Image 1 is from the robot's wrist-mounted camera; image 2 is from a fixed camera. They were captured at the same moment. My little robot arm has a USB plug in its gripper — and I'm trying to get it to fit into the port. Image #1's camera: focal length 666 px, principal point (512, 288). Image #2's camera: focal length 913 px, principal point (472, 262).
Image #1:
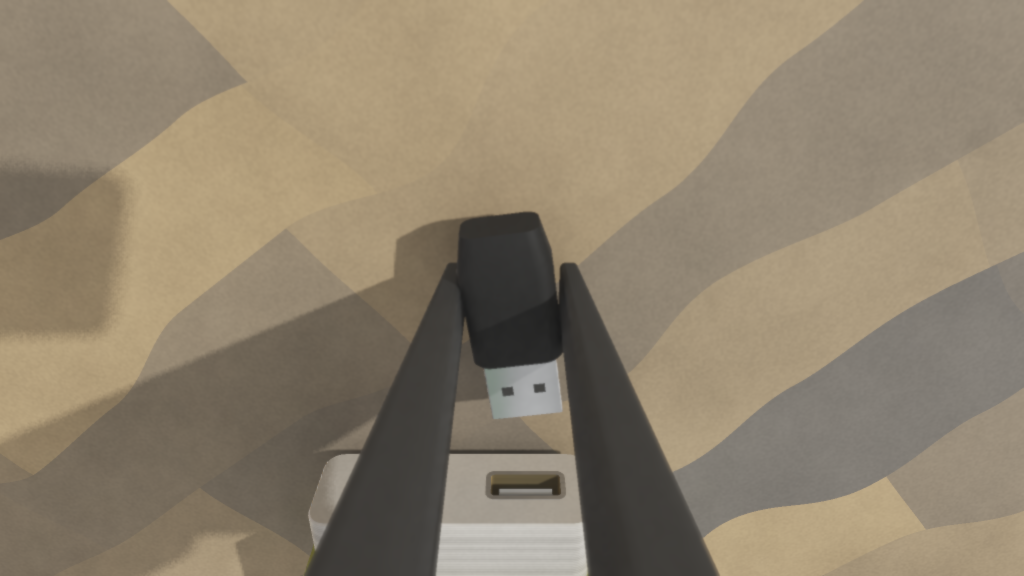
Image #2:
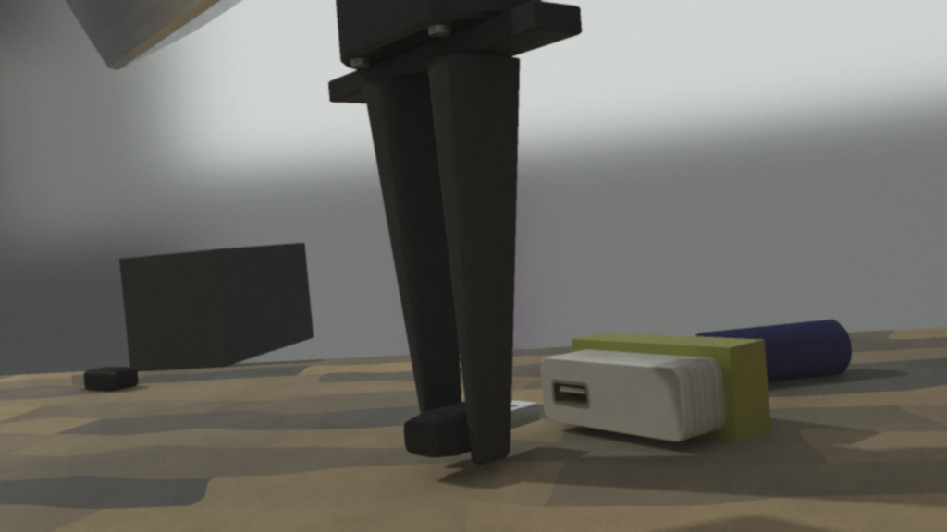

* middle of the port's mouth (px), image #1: (525, 484)
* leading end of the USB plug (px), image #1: (527, 408)
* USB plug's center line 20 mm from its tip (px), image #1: (512, 308)
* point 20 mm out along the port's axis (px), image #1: (526, 396)
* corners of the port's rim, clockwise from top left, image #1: (491, 474), (559, 474), (561, 495), (490, 495)
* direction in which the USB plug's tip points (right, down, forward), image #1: [0.13, 0.87, 0.47]
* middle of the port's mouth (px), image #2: (570, 393)
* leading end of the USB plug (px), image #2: (522, 409)
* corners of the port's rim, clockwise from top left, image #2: (553, 382), (586, 386), (587, 405), (555, 401)
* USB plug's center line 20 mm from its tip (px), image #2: (466, 425)
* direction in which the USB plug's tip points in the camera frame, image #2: [0.71, -0.08, 0.70]
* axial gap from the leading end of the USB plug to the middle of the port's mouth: 16.7 mm
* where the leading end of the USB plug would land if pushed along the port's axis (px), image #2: (570, 397)
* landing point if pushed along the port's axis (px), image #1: (526, 480)

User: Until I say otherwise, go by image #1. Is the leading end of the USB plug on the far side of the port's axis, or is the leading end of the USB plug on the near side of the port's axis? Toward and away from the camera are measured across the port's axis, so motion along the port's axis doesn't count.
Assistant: far side

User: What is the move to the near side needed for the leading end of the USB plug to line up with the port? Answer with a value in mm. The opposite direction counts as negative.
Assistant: +1.1

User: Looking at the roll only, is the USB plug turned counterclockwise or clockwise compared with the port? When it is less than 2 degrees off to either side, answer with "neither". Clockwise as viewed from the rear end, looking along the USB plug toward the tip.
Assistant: neither

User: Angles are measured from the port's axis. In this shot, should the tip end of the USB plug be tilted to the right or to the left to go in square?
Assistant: It should be tilted to the left.

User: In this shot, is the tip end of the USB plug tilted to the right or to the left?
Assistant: It's tilted to the right.
